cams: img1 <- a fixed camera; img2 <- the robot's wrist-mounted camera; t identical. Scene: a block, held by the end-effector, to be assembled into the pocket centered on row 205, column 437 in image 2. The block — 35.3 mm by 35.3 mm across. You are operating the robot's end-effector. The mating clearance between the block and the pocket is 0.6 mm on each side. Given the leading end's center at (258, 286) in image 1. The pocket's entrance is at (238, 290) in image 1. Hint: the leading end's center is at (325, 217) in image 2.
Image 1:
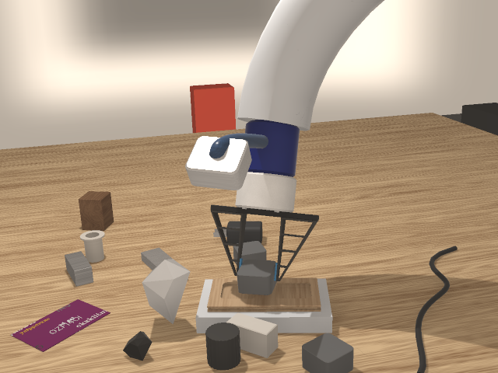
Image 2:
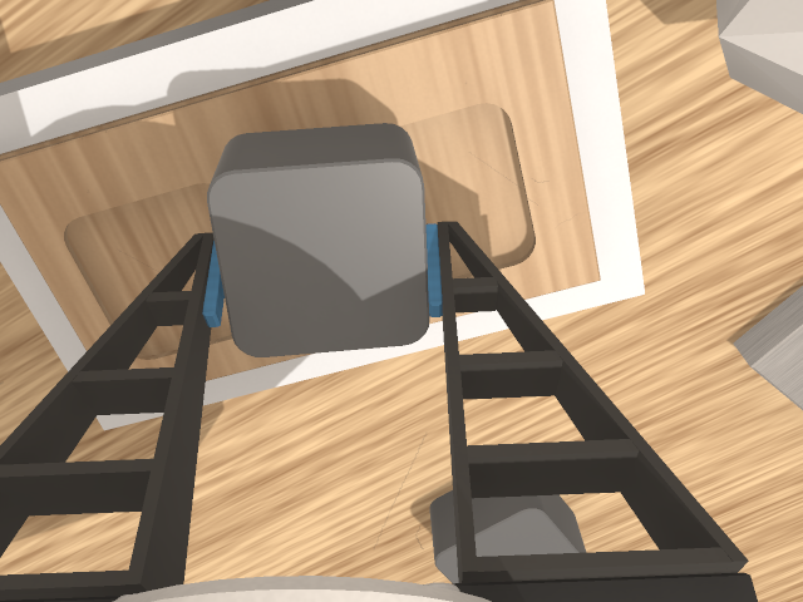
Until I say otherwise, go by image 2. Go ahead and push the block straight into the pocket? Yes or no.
No. Tilt the block's rear end 2.1° left, pivoting on its leading end. Turn it 12.6° counterclockwise, as seen from its rear end. Shift the block 22.4 mm right and 2.5 mm away from the camera. Then guide it straight in.
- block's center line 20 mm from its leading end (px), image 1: (256, 268)
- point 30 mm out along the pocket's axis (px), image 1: (237, 264)
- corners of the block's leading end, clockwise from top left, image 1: (246, 277), (277, 279), (270, 295), (237, 293)
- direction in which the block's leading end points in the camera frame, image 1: [0.08, 0.94, 0.33]
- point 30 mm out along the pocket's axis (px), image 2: (450, 274)
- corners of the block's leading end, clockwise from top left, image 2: (221, 136), (409, 123), (417, 288), (249, 302)
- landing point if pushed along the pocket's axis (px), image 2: (327, 199)
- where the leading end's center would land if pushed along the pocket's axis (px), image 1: (258, 293)
